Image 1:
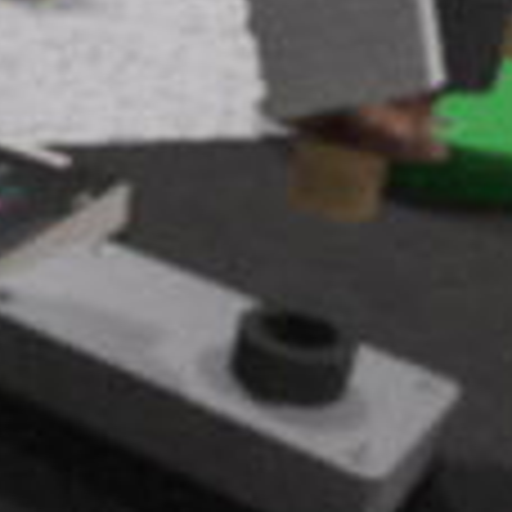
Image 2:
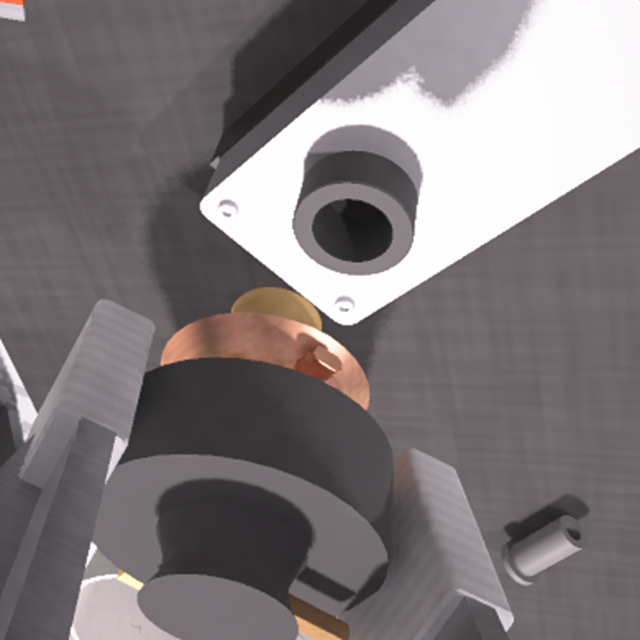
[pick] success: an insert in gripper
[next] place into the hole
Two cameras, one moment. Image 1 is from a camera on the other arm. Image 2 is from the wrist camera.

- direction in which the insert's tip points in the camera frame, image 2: [0.18, -0.63, 0.76]
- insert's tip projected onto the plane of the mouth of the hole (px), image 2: (305, 210)
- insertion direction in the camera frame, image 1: [-0.17, 0.84, 0.51]
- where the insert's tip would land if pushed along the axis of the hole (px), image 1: (292, 353)
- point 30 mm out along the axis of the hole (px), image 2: (330, 342)
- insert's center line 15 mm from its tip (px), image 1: (351, 120)
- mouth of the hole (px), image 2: (352, 231)
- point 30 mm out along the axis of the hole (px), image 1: (333, 185)
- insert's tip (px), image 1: (327, 204)
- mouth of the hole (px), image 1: (299, 330)

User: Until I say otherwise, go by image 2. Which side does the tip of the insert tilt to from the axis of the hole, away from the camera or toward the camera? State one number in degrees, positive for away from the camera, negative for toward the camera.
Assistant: -3
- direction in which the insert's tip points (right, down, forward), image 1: [-0.22, 0.86, 0.46]

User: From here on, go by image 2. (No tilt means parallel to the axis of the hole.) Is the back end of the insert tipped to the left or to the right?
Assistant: right

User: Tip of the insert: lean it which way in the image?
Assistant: Right
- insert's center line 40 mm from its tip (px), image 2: (231, 540)
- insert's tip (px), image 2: (276, 317)

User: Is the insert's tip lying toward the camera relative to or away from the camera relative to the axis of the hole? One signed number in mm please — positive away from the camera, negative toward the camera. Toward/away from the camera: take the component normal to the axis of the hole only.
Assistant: -2.5
